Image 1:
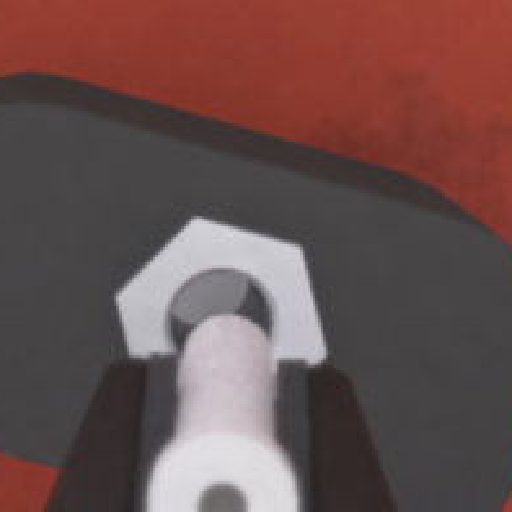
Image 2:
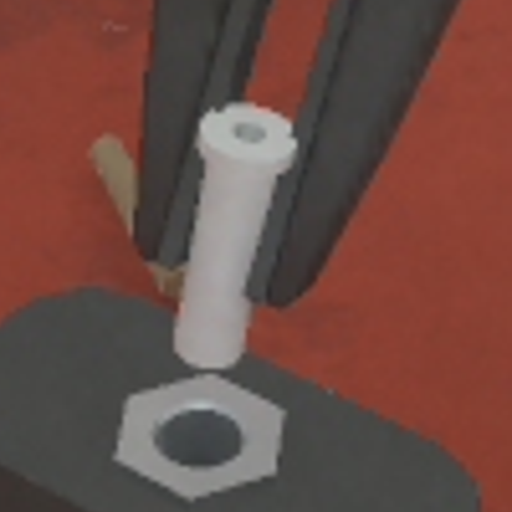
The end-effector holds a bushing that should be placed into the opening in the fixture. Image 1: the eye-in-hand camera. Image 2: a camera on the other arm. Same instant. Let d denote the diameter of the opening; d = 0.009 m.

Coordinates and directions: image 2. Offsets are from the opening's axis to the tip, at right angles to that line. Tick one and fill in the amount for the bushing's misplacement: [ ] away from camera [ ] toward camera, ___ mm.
Toward camera, 0.6 mm
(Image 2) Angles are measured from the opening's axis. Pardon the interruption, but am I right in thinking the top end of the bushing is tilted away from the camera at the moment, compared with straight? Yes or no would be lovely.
Yes
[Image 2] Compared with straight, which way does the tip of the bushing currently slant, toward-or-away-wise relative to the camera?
Toward the camera
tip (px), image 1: [228, 359]
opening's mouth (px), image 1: [221, 326]
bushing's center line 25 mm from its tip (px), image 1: [223, 496]
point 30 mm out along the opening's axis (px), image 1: [263, 430]
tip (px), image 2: [207, 346]
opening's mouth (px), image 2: [200, 434]
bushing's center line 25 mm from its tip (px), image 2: [246, 146]
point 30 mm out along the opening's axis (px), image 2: [205, 209]
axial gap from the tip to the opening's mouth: 12.7 mm
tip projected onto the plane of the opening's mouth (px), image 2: [205, 438]
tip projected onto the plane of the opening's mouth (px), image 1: [213, 321]
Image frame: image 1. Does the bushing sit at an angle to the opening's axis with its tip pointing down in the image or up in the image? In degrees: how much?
up, 5°
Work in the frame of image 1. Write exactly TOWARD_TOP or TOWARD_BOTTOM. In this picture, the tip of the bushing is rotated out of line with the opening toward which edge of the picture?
TOWARD_TOP
